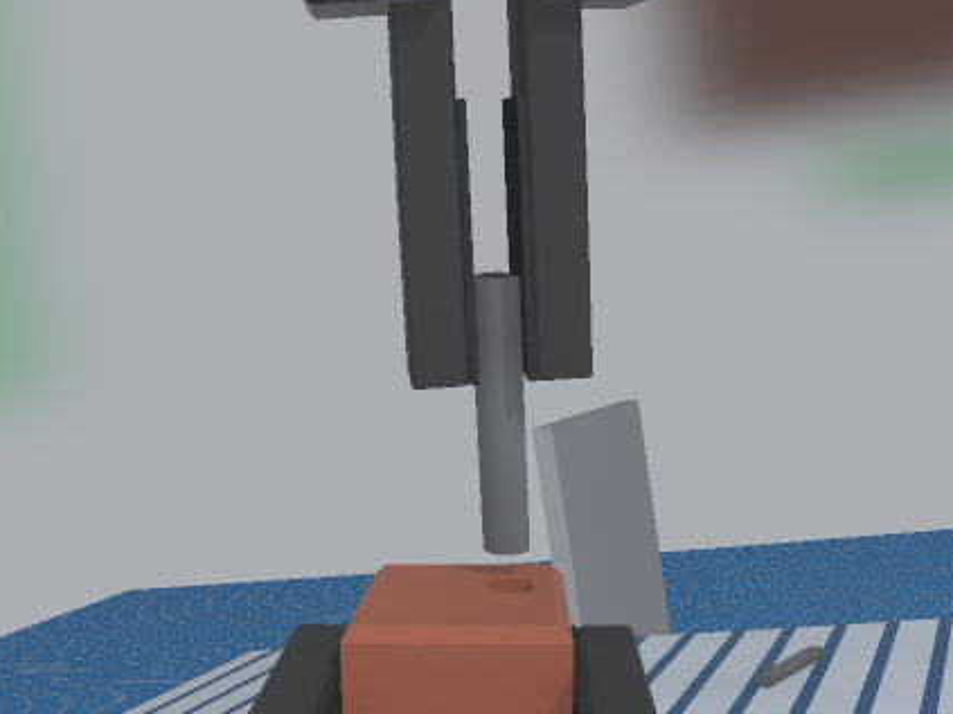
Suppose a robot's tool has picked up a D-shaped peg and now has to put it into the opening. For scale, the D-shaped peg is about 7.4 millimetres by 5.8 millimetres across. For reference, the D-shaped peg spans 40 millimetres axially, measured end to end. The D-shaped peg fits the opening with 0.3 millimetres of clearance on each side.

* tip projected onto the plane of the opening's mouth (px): (508, 571)
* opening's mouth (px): (515, 585)
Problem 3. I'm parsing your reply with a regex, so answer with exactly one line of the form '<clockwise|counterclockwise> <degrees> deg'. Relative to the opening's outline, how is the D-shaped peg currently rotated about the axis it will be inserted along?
counterclockwise 23 deg
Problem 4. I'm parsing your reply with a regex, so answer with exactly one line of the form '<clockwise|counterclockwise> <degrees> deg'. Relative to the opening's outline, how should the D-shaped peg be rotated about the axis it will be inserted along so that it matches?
clockwise 23 deg
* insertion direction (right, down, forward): [0.00, 0.98, 0.19]
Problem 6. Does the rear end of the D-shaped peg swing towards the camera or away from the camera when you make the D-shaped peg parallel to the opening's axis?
away
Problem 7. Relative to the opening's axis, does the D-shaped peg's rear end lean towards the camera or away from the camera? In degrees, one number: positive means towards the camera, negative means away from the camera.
9
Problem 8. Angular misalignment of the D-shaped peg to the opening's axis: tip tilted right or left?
right
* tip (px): (508, 546)
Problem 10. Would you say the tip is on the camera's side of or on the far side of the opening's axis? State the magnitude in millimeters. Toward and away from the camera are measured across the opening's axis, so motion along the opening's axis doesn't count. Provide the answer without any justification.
far side, 8.6 mm
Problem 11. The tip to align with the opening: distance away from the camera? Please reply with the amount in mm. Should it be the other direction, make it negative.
-8.6
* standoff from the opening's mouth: 3.8 mm
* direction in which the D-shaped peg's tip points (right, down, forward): [0.04, 0.94, 0.34]
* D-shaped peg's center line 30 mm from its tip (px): (499, 345)
